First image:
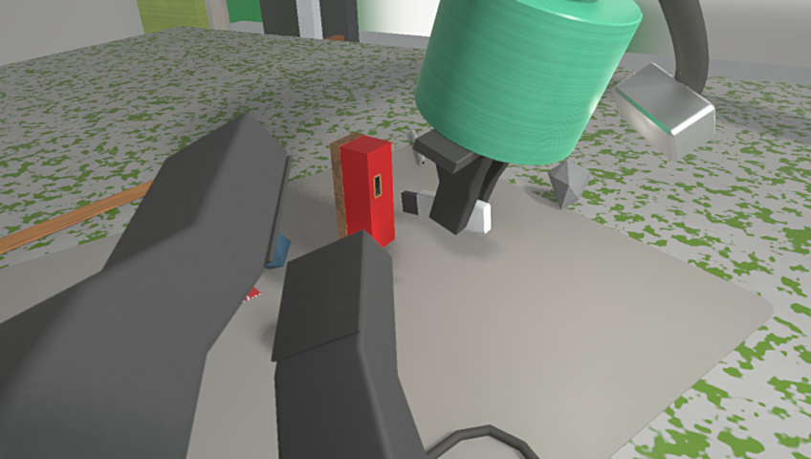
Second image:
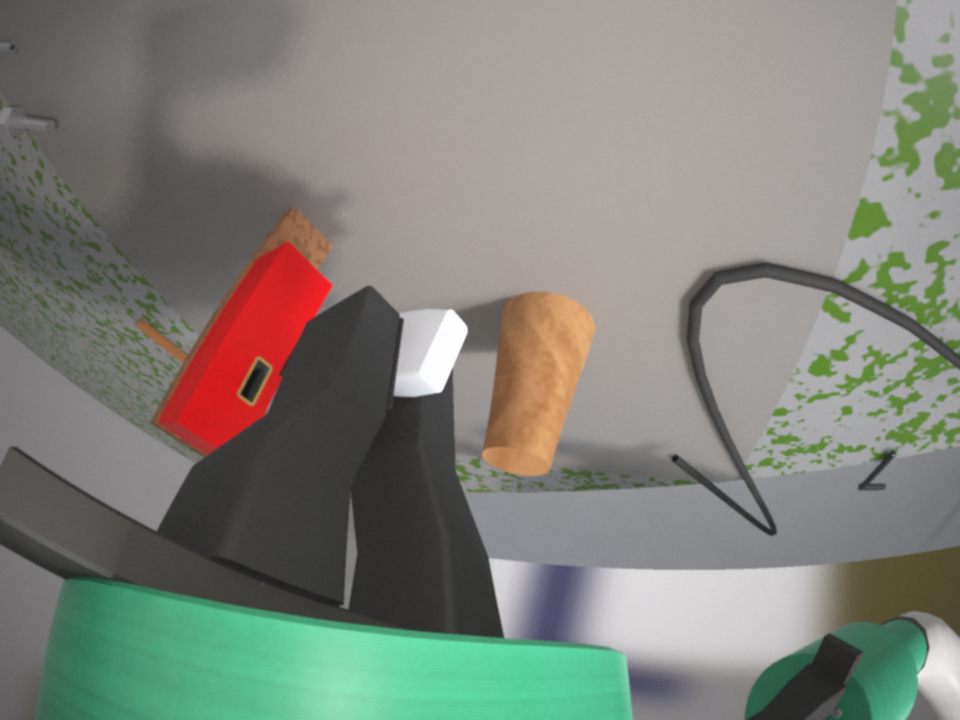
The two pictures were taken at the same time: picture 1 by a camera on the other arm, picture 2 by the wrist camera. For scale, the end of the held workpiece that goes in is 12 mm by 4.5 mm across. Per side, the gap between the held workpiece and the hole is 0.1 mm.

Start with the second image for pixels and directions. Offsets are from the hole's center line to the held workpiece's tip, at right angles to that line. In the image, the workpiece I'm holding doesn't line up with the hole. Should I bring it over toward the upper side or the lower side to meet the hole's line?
lower
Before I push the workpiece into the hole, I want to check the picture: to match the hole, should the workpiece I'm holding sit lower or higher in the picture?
lower
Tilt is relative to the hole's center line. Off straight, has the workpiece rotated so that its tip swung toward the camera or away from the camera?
Away from the camera
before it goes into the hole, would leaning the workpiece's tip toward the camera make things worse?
no
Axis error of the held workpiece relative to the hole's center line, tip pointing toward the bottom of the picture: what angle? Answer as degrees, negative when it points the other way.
-3.8
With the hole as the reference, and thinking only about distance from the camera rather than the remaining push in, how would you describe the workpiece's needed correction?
Closer to the camera
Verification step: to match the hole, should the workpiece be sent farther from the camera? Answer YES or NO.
NO
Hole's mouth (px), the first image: (377, 186)
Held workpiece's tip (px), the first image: (403, 201)
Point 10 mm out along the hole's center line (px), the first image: (391, 190)
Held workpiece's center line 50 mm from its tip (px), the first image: (480, 217)
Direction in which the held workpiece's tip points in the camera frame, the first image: [-0.80, -0.20, 0.56]
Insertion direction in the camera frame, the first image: [-0.81, -0.28, 0.52]
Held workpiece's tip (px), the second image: (294, 360)
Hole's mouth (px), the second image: (255, 381)
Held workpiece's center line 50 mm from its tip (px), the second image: (429, 351)
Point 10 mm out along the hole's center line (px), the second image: (271, 378)
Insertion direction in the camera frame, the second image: [-0.82, 0.11, 0.57]
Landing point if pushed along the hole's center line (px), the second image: (261, 367)
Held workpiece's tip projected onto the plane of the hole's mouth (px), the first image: (378, 193)
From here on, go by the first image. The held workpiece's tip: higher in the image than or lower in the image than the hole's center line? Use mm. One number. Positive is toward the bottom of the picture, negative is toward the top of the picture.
3.8
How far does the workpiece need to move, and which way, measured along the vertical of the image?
3.8 mm toward the top
